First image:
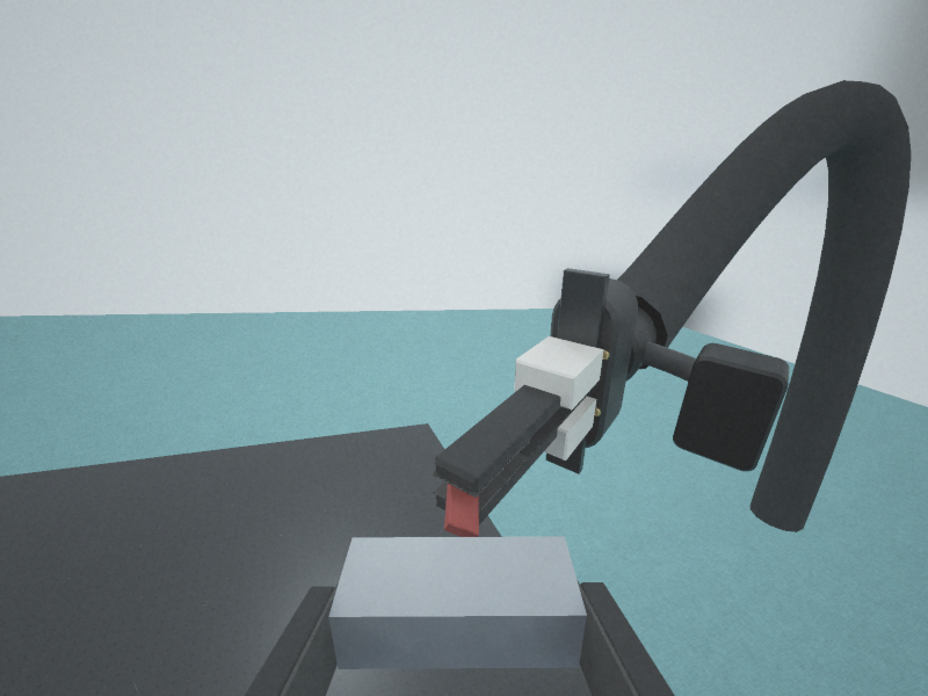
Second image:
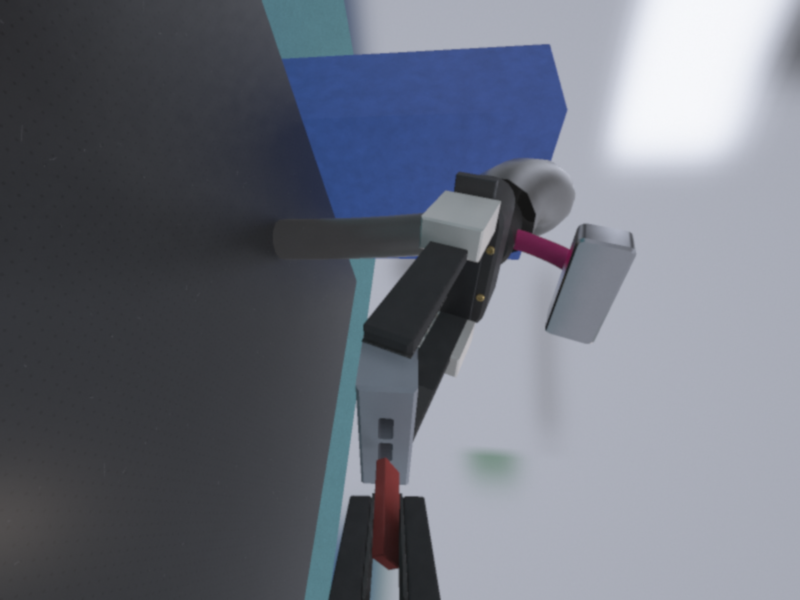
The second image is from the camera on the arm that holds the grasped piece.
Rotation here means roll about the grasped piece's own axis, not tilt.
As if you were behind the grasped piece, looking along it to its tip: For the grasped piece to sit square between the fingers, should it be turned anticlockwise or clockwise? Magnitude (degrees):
clockwise, 27 degrees
